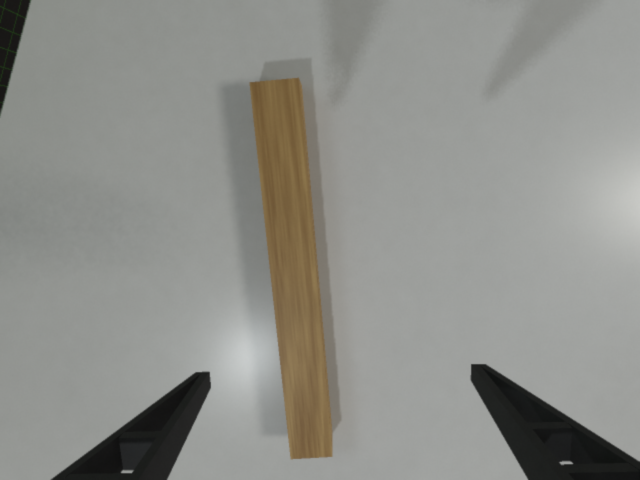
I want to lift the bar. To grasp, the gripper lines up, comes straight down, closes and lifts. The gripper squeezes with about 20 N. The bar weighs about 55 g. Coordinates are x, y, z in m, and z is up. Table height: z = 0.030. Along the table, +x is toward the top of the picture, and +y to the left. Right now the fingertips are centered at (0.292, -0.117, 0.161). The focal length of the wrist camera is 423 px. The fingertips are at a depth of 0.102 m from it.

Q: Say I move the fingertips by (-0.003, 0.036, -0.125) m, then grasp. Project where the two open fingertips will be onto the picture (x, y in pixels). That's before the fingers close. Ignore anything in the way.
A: (210, 265) and (327, 261)

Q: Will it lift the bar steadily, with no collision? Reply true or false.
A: true

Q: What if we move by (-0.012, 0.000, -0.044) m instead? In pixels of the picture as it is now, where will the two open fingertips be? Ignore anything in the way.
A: (247, 348) and (427, 342)
